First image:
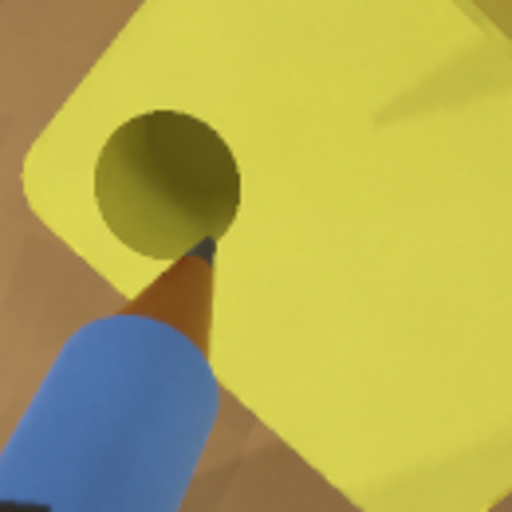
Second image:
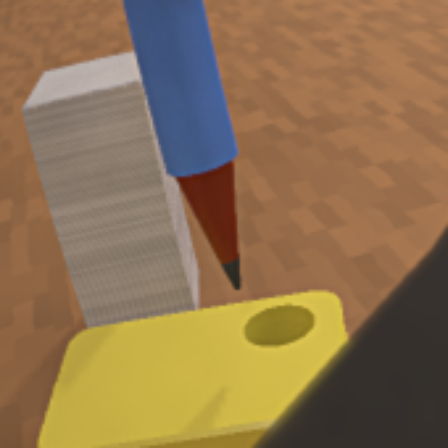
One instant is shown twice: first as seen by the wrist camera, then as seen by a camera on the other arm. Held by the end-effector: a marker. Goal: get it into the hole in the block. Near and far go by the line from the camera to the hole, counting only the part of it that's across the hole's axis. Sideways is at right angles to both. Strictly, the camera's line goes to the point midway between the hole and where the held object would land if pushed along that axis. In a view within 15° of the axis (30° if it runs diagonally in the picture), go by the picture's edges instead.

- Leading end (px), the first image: [208, 243]
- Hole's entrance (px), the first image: [166, 187]
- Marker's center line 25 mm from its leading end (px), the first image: [158, 345]
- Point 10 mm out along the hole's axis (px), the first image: [147, 212]
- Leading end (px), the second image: [237, 288]
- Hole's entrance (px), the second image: [279, 325]
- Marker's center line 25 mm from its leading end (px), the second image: [212, 199]
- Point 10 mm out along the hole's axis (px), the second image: [272, 294]
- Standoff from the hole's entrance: 16.3 mm
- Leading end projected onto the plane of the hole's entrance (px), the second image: [250, 340]
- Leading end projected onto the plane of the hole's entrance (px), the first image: [235, 200]
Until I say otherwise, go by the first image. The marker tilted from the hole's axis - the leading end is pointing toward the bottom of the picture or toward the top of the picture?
Up
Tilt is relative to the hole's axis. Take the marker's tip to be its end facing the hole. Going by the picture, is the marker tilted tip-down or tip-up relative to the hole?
tip-up
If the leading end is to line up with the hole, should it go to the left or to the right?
Left
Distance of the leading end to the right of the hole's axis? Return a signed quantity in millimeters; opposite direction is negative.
9.4
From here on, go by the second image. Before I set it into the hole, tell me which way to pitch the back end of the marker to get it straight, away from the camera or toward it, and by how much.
Toward the camera by 6°
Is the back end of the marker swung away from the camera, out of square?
Yes
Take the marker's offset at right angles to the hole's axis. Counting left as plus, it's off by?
8.6 mm
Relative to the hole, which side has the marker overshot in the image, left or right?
Left
